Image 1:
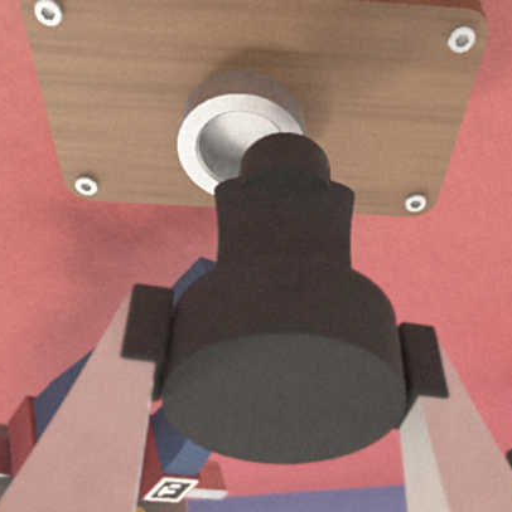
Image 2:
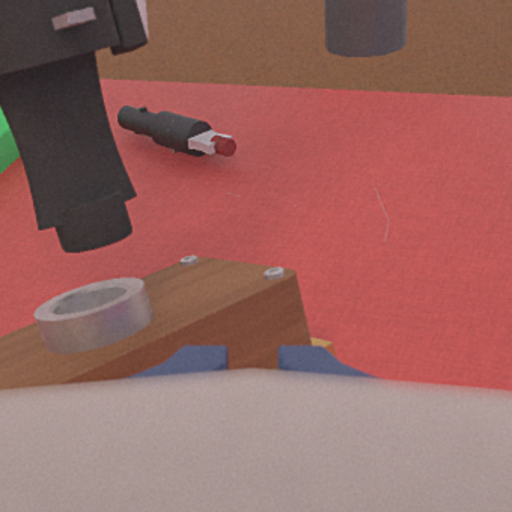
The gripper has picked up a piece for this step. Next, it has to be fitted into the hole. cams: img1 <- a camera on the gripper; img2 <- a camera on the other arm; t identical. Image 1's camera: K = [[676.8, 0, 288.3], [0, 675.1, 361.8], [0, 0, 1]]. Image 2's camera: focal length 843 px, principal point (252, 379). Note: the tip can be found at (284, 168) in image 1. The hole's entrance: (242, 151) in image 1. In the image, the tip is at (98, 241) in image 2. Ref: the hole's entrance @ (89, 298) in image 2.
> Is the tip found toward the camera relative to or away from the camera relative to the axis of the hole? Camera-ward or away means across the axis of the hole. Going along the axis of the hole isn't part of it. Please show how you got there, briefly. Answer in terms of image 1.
Image 1: tip at (284, 168), hole at (242, 151)
Image 2: tip at (98, 241), hole at (89, 298)
Let g be the gap along the axis, d the offset away from image 1's camera, and s the offset to the right in image 1
s ≈ 8.9 mm
In image 1 it looks 2.5 mm out along the axis: 0.6 g + 0.8 d - 0.04 s = 2.5
In image 2 it looks 12.6 mm out along the axis: 0.97 g - 0.23 d + 0.09 s = 12.6
Solving: g = 11.0 mm, d = -4.7 mm
So: toward
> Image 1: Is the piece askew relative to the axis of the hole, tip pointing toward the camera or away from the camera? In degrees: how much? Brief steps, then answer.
Tip at (284, 168)
50 mm back along its center line: (283, 374)
If it were straight, that would be at (283, 374)
The difference has a component of 0.0 px toward the camera
At about 3.68 px/mm, that's 0.0 / 3.68 = 0.0 mm
Its tail end leans asin(0.0 / 50) = 0° that way
So: 0°
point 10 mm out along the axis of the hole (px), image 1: (240, 182)
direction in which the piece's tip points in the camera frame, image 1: [0.00, -0.81, 0.59]
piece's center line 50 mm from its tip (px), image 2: (30, 26)
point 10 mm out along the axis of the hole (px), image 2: (76, 258)
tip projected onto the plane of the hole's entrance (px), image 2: (111, 283)
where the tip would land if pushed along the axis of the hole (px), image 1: (284, 135)
